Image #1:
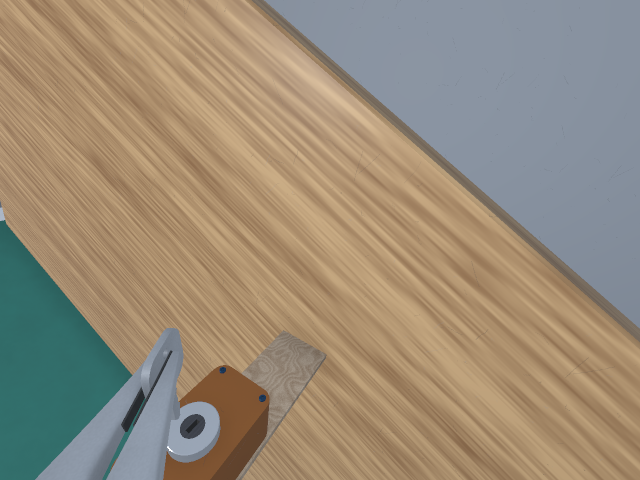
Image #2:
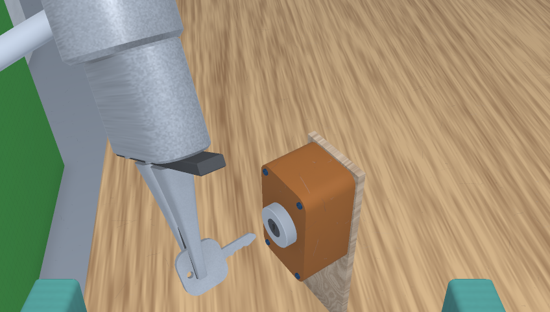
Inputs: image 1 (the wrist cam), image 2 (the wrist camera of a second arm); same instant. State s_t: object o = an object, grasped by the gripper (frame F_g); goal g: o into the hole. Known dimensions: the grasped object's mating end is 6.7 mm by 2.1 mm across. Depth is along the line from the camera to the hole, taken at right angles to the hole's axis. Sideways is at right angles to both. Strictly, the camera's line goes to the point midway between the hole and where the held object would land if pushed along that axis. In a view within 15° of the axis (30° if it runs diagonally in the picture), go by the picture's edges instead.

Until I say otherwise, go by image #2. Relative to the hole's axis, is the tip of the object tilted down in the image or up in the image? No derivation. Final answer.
Up
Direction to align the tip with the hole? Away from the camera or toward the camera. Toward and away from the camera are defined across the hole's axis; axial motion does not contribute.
Away
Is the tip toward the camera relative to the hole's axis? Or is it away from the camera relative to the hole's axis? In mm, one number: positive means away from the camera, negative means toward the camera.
-6.0
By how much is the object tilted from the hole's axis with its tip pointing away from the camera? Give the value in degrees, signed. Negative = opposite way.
+1.5
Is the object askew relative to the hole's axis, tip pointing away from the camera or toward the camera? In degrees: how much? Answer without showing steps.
1.5 deg away
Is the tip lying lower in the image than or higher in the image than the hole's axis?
Higher
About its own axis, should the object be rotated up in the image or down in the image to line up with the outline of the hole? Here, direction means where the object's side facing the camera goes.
Down
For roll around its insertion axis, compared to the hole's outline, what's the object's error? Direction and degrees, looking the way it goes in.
Counterclockwise 30.6°
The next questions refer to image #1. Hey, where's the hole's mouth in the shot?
(192,426)
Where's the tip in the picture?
(177,416)
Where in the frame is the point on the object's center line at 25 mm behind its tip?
(169,384)
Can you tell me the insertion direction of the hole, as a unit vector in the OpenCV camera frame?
[-0.12, 0.86, 0.49]
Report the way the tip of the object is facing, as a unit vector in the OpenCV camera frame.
[-0.08, 0.88, 0.47]
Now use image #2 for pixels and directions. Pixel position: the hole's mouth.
(273,227)
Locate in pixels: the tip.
(254,235)
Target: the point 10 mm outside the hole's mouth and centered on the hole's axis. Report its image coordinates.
(260,235)
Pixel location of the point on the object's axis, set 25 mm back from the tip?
(219,256)
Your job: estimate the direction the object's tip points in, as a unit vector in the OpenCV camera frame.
[0.79, -0.42, 0.45]
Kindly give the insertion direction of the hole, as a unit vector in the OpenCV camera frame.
[0.82, -0.39, 0.42]
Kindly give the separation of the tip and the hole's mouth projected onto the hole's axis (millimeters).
15.2
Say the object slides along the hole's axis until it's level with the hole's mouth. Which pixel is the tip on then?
(275,223)
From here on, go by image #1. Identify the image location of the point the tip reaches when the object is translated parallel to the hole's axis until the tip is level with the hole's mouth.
(180,433)
